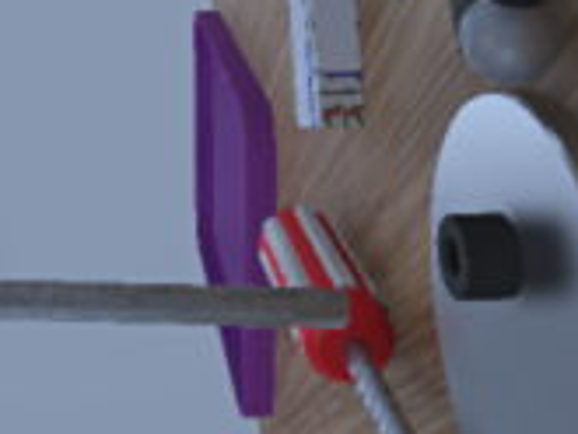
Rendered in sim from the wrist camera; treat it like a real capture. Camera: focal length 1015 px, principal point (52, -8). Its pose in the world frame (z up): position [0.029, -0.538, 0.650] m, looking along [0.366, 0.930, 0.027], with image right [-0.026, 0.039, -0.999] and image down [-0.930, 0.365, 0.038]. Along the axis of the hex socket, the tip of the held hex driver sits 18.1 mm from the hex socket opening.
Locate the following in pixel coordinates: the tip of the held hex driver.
(345, 308)
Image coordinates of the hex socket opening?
(451, 257)
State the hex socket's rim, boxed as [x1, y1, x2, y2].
[444, 237, 458, 277]
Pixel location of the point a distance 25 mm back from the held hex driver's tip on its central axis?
(204, 304)
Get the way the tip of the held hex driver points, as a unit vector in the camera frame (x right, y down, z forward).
[1.00, 0.03, 0.00]
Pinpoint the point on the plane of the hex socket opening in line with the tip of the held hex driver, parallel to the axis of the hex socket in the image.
(448, 305)
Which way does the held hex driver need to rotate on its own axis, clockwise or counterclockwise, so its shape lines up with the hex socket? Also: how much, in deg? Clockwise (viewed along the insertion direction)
Unclear from this view: somewhere between 5° clockwise and 35° counterclockwise. A closer look or another angle would help.
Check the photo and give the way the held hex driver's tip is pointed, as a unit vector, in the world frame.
[-0.05, 0.05, -1.00]
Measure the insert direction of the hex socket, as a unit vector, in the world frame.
[0.00, 0.00, -1.00]
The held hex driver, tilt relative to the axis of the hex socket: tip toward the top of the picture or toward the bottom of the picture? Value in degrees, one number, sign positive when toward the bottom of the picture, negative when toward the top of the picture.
3
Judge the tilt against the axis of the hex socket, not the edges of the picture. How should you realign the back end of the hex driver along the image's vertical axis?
Tilt it down
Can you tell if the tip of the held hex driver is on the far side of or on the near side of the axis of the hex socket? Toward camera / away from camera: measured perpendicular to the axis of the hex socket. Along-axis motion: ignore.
Far side
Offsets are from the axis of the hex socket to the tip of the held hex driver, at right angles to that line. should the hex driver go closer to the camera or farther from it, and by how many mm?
closer to the camera, 5.0 mm
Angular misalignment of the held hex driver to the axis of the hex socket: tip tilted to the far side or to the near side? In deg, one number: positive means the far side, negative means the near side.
3
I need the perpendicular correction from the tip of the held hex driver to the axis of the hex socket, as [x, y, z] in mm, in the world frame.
[7.7, -5.6, 0.0]
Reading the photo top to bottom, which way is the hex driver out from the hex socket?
Toward the bottom
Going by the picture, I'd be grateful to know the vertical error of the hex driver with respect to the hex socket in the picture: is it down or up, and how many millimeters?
Down, 8.1 mm
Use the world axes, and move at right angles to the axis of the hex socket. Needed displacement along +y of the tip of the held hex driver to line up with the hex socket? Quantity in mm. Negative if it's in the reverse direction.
-5.6
